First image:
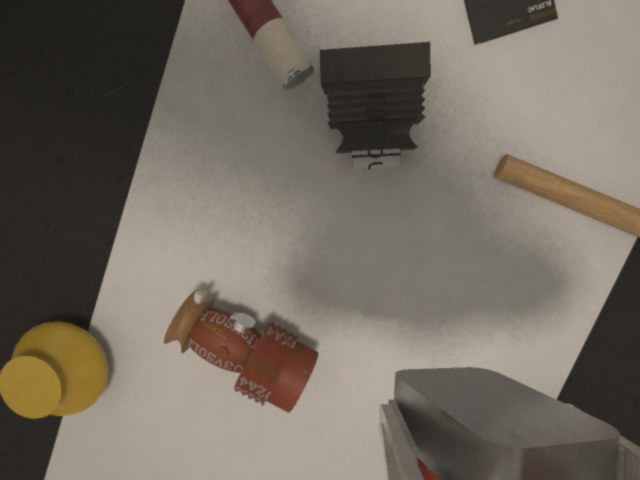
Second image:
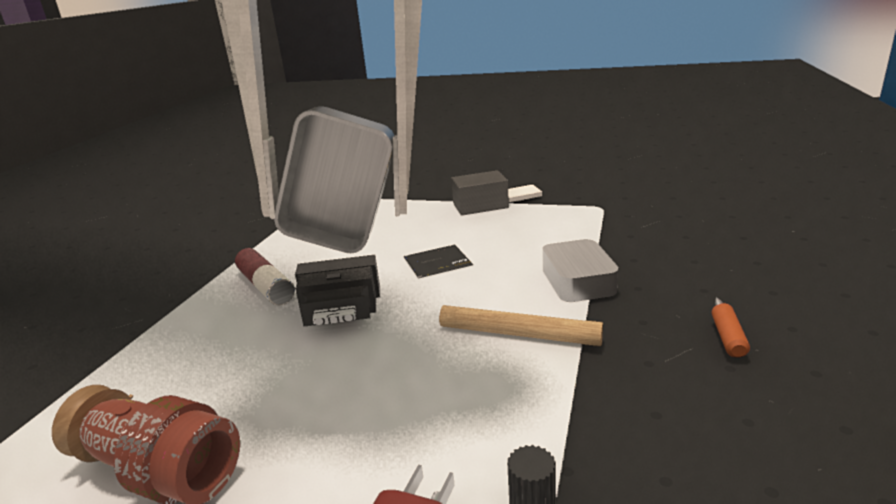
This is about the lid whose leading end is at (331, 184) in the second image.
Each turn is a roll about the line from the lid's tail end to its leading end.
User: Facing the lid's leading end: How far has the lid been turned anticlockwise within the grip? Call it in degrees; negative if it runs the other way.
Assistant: -17.0
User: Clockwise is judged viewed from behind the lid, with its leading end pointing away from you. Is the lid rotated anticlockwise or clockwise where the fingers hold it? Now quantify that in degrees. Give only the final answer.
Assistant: 17.0° anticlockwise
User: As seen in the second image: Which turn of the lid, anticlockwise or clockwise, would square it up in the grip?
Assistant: Anticlockwise
